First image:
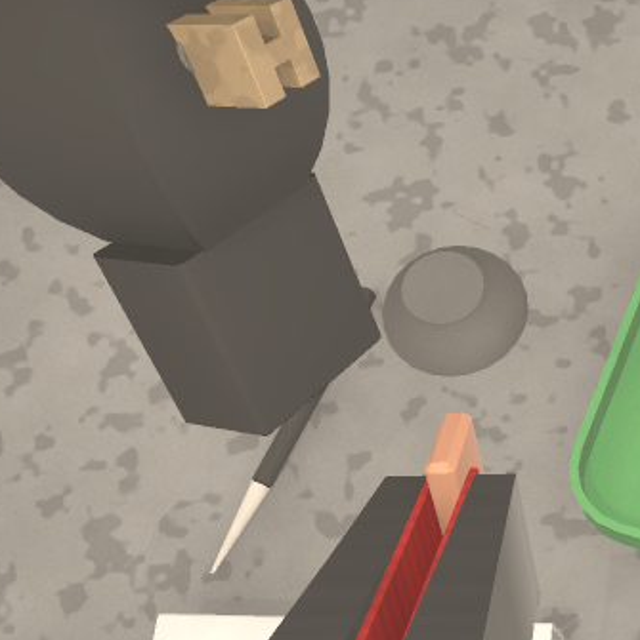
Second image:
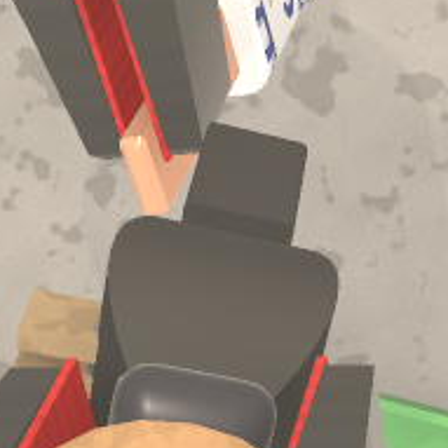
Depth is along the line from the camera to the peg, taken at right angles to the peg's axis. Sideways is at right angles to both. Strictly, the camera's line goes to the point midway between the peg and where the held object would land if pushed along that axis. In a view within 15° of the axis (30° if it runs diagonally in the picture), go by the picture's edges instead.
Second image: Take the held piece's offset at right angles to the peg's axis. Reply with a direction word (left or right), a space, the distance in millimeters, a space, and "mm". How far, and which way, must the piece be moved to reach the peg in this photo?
left 10.4 mm
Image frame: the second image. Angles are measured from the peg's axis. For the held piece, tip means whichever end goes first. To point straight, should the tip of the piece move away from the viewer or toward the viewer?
toward
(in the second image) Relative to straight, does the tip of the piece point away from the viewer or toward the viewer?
away
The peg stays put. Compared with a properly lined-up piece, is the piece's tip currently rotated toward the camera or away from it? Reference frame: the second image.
The tip is rotated 4° away from the camera.
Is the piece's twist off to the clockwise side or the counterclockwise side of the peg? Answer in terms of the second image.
clockwise
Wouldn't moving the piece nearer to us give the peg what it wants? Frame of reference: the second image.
No
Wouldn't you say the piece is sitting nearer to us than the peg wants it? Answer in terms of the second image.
Yes
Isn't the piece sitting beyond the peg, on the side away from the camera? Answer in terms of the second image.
No
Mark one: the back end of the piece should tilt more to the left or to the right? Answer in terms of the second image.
left
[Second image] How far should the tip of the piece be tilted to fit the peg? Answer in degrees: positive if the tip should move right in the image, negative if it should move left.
+5°
